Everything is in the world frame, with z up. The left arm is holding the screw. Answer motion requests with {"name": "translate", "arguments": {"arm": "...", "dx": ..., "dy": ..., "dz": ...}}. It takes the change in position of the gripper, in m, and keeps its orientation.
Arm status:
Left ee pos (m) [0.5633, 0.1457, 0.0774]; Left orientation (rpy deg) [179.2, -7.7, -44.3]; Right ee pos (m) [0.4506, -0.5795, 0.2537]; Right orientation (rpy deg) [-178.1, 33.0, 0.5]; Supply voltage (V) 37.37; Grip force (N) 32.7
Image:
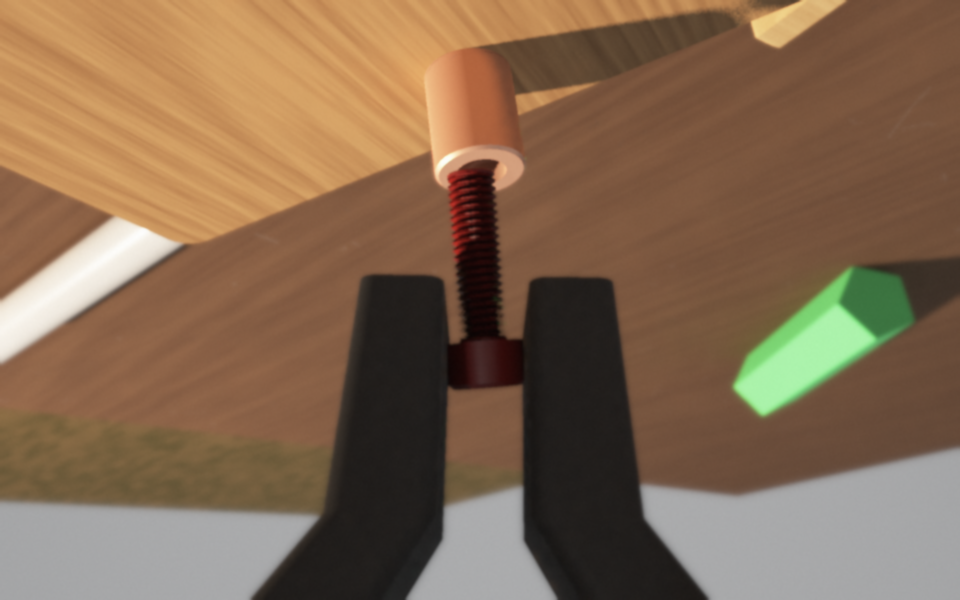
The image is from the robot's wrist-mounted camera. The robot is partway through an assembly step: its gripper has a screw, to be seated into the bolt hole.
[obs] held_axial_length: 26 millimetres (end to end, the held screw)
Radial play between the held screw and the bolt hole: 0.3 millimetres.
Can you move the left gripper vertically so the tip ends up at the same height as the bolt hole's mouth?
{"name": "translate", "arguments": {"arm": "left", "dx": 0.0000, "dy": 0.0000, "dz": -0.0040}}
